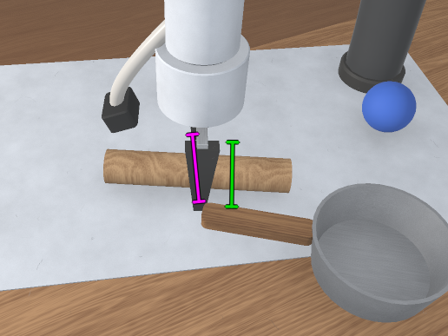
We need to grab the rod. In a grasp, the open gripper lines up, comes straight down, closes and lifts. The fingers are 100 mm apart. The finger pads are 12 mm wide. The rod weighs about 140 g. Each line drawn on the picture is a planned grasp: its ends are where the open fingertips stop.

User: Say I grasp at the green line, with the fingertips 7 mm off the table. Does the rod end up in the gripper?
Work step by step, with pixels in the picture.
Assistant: Open fingertips: (231, 206) and (232, 142)
Way in: clear.
The fingers overlap it by 32 mm from their tips.
Width at the pads: 38 mm
Once gripped, the pads press on it head-on.
Weight: about 140 g
Center of mass: (197, 170), 39 mm horizontally from the middle of where it's gripped
The pads can hold that.
Answer: Yes
